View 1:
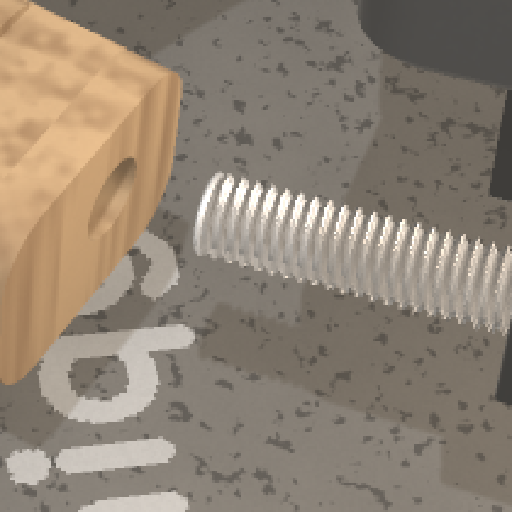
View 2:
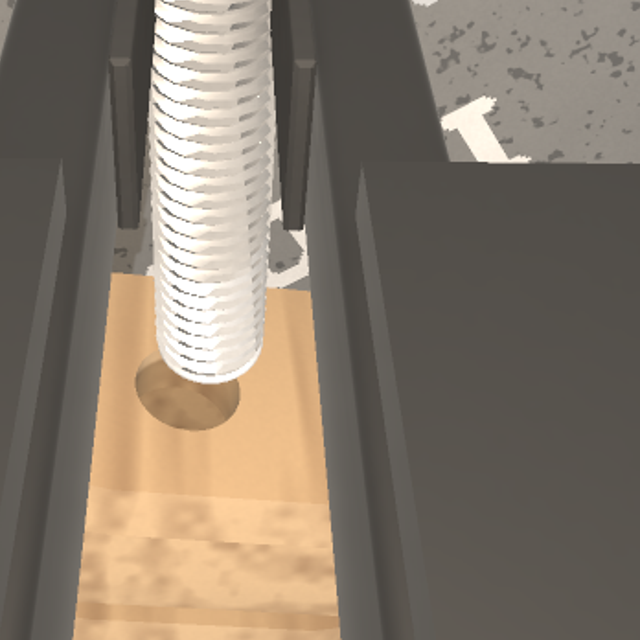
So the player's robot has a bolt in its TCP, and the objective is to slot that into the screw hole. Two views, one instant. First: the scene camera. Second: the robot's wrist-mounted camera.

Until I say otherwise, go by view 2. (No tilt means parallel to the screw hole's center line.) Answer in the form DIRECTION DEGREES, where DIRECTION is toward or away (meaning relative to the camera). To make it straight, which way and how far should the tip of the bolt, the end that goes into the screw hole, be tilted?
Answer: toward 8
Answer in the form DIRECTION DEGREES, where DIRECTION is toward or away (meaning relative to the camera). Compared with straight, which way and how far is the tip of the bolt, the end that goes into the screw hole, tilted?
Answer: away 8
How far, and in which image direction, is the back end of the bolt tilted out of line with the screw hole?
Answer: 9° to the left
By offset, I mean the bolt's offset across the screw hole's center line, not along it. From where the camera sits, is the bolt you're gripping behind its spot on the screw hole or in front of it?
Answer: In front
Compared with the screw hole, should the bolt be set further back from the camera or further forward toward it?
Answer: Further back
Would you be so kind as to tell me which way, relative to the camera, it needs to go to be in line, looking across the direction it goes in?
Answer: Away from the camera
